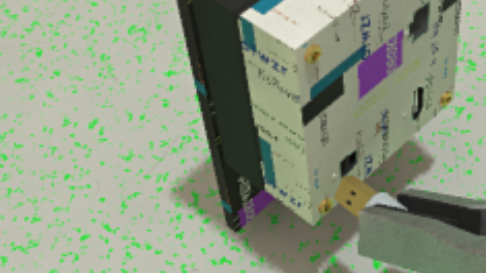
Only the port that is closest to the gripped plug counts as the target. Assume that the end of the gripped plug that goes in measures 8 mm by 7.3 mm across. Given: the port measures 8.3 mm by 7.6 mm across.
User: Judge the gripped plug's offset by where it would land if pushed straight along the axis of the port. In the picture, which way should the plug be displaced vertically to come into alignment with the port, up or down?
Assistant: Up
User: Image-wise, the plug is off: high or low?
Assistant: Low
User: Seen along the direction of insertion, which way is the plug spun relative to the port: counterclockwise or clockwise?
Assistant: It's spun clockwise.
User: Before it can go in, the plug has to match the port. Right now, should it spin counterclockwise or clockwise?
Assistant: counterclockwise
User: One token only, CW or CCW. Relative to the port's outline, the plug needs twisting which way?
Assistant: CCW
